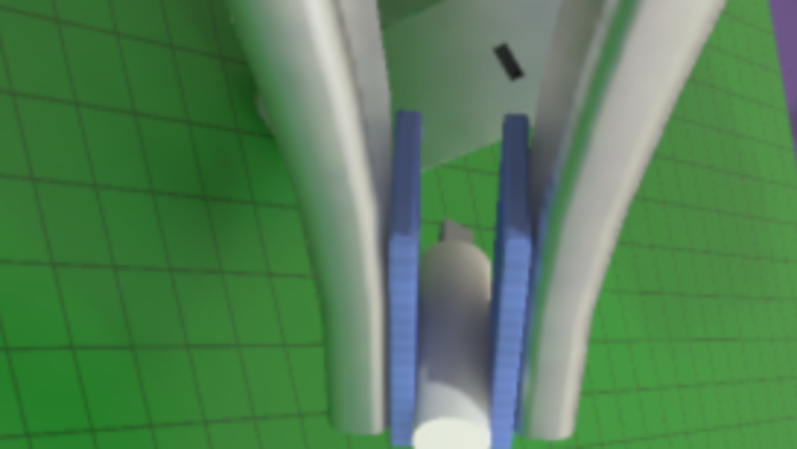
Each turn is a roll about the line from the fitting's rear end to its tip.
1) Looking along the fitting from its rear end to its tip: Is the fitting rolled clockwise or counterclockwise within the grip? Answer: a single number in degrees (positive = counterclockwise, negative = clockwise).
-31

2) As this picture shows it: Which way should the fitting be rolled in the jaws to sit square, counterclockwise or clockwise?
counterclockwise

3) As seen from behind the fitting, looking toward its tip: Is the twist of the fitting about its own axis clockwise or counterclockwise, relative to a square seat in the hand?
clockwise

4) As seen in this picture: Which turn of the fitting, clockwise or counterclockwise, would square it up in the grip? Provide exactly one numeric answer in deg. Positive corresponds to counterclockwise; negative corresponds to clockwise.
+31
